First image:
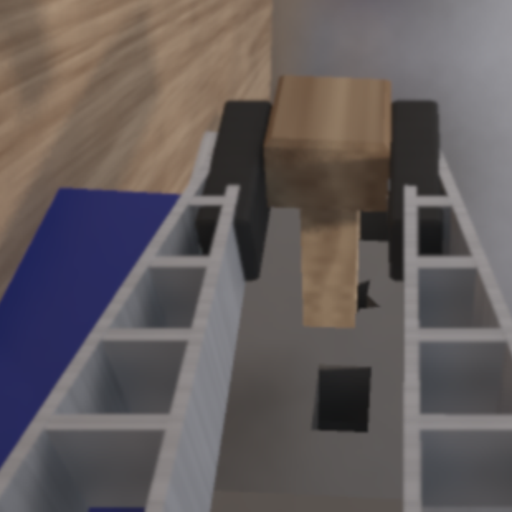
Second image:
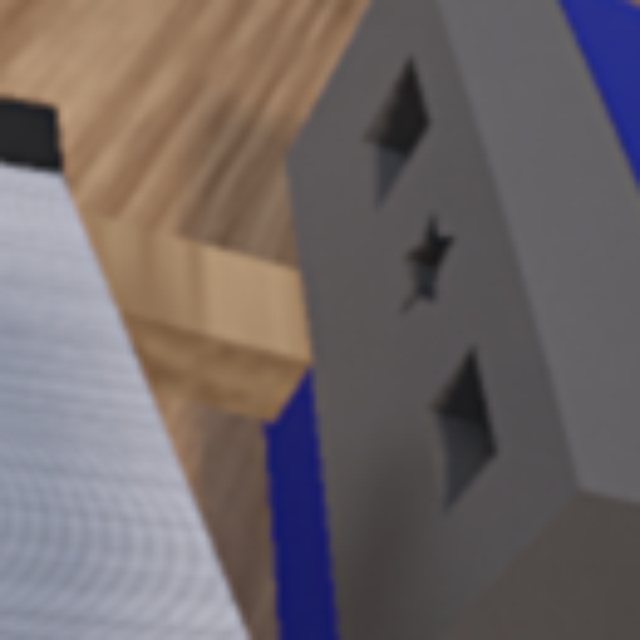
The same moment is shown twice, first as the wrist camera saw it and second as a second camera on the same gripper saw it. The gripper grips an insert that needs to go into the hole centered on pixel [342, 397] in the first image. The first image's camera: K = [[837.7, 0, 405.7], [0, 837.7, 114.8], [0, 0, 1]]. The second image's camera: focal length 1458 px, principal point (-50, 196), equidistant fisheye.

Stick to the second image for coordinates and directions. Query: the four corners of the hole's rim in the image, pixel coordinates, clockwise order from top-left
(473, 344), (497, 452), (443, 517), (424, 409)
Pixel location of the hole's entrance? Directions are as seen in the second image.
(459, 430)
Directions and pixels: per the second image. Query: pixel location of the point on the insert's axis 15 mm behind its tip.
(153, 310)
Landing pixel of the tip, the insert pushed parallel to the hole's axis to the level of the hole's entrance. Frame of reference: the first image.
(330, 358)
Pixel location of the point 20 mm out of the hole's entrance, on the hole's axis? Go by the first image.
(344, 330)
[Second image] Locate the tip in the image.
(287, 345)
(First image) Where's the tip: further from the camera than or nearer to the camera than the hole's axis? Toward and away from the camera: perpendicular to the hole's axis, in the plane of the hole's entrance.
Further
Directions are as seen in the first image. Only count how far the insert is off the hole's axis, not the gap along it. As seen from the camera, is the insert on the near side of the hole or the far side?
far
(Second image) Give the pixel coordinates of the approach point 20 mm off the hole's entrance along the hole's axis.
(286, 385)
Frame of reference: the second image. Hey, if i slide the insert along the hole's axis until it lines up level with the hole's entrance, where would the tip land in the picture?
(432, 385)
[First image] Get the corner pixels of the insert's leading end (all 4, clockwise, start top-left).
(310, 271), (357, 273), (354, 328), (303, 326)
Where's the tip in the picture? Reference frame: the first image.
(331, 298)
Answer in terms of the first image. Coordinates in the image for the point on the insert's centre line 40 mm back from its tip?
(331, 131)
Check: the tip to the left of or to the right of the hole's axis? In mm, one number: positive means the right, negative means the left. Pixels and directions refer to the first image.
-2.5
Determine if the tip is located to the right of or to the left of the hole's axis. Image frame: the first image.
Left
